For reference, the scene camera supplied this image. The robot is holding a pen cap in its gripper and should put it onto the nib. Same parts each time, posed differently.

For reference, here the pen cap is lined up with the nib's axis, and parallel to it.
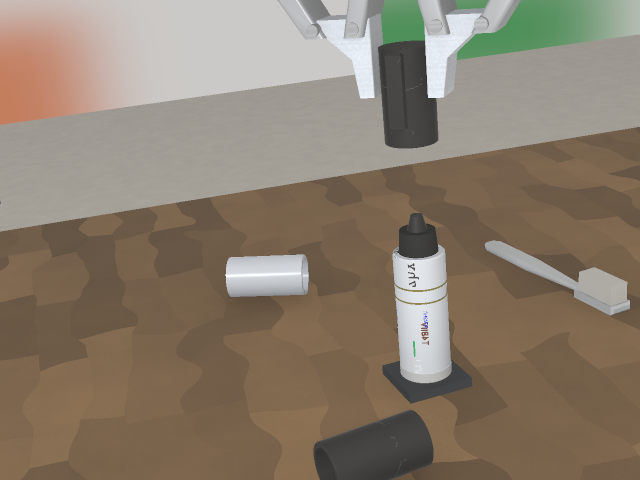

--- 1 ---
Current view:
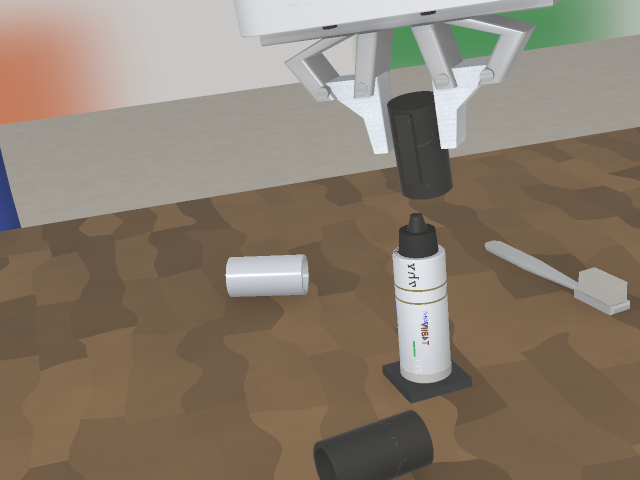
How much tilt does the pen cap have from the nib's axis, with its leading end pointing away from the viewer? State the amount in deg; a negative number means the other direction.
6

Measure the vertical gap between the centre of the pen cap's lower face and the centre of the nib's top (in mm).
8.8
